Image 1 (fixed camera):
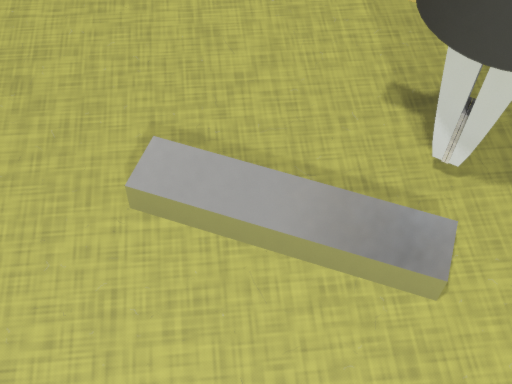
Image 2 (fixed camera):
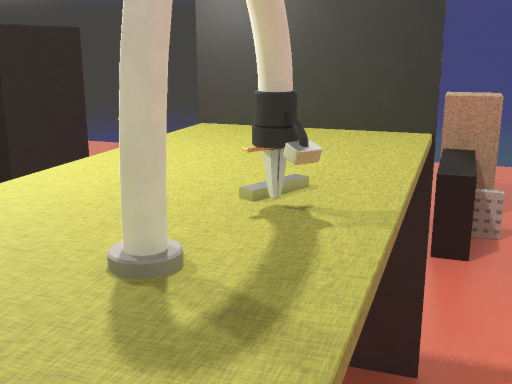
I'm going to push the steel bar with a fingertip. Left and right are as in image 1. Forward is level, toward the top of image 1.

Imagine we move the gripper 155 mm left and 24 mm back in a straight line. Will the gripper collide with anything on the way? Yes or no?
Yes
